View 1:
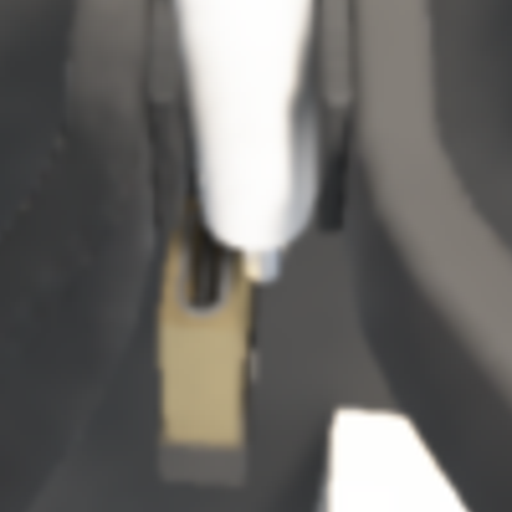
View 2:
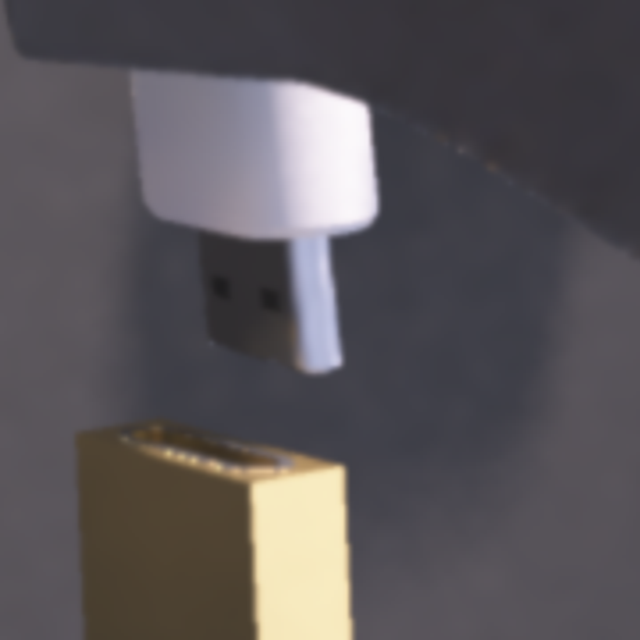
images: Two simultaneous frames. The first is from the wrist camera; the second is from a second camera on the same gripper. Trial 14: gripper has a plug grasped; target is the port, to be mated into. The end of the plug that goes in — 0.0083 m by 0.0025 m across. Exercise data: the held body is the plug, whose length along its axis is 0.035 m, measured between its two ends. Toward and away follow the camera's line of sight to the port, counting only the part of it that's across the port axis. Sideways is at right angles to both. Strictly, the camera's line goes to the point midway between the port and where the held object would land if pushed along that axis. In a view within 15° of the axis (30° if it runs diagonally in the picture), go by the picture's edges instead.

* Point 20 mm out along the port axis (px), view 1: (202, 99)
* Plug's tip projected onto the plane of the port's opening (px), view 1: (271, 265)
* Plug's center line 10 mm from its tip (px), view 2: (251, 156)
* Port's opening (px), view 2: (203, 448)
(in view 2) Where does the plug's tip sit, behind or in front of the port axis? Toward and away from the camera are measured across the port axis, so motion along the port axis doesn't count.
Behind
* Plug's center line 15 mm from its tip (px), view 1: (258, 111)
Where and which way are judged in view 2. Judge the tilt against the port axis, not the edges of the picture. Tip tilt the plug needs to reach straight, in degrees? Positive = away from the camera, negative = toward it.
-3.3°
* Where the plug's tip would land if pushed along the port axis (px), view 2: (276, 435)
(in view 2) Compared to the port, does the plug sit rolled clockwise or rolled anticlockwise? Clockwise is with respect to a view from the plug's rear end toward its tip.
Clockwise
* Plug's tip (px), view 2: (273, 355)
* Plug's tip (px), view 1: (272, 235)
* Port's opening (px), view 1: (205, 262)
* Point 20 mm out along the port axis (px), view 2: (185, 40)
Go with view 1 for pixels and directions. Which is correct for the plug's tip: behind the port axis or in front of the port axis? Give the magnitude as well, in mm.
0.3 mm in front
